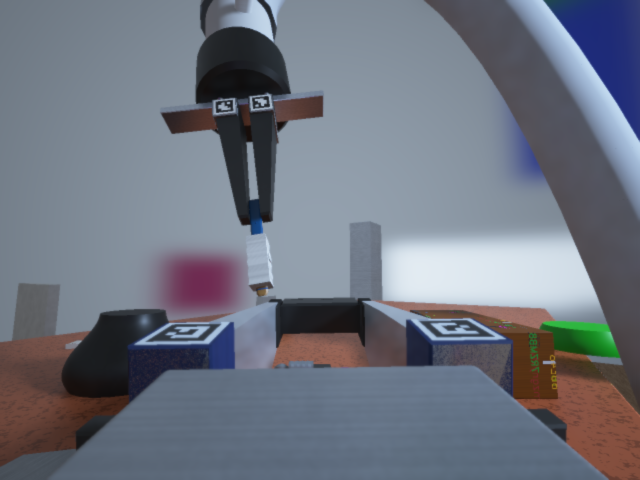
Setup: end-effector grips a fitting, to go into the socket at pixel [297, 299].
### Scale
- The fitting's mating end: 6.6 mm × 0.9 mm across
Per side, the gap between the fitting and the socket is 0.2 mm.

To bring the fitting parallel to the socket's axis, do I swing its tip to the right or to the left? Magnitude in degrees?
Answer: left, 5 deg
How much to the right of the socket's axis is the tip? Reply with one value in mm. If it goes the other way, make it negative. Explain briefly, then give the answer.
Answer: Tip at (262, 295), socket at (297, 299)
Gap along the axis ≈ 3.1 mm
Pushed straight in, it lands at (262, 301)
Its miss has a component of 34.7 px to the left
Scale that way ≈ 1.83 px/mm
Offset = 34.7 / 1.83 = 19.0 mm
Final answer: -19.0
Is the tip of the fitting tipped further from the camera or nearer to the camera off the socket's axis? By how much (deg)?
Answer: nearer, 31 deg
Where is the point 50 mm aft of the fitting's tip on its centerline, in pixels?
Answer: (255, 219)
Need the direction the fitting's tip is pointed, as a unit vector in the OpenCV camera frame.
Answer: [0.17, 0.87, -0.47]
